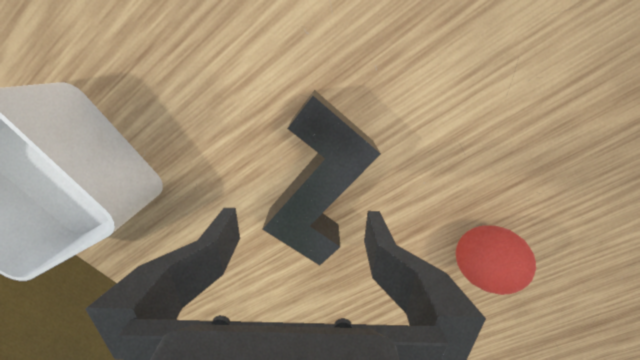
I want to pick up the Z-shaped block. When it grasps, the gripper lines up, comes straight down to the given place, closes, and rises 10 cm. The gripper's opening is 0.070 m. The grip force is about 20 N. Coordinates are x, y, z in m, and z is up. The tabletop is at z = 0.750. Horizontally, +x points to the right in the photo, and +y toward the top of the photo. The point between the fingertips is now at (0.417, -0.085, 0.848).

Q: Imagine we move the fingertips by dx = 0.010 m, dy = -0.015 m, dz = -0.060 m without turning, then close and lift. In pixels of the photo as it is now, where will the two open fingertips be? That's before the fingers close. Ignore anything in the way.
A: (277, 195) and (365, 196)

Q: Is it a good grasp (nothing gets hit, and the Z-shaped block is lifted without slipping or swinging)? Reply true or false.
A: false
